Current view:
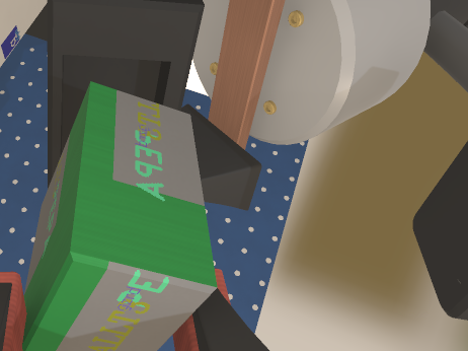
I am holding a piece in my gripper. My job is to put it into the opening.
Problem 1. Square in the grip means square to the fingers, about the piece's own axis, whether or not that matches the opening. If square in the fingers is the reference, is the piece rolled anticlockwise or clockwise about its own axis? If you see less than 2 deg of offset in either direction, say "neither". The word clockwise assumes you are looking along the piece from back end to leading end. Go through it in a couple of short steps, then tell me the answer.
Across its leading end, its midline runs from [66, 149] to [149, 173]
Square in the fingers, that would run from [64, 159] to [153, 163]
So it's rolled about 19° clockwise
Answer: Clockwise

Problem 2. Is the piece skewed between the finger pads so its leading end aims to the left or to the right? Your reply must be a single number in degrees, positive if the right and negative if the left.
4

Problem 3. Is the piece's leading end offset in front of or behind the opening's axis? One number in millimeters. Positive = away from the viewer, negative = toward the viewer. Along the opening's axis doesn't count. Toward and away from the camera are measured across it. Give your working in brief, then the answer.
Leading end at [109, 161], opening at [109, 131]
Gap along the axis ≈ 17.0 mm
Pushed straight in, it lands at [107, 122]
Its miss has a component of 8.8 px toward the viewer
Scale that way ≈ 2.81 px/mm
Offset = 8.8 / 2.81 = 3.1 mm
Answer: -3.1

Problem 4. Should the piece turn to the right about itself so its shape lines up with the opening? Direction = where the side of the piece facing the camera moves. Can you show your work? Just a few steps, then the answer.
Across its leading end, its midline runs from [66, 149] to [149, 173]
Matched to the opening, that would run from [64, 157] to [152, 165]
So it's rolled about 15° to the right
Answer: No

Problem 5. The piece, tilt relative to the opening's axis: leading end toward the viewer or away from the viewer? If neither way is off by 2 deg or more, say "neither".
neither

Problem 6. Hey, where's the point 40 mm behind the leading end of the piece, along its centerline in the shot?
[101, 300]

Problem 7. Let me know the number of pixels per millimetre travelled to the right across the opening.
3.5

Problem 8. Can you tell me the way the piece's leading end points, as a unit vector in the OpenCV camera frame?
[0.02, -0.68, 0.74]

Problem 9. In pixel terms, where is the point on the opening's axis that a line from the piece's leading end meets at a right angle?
[111, 170]
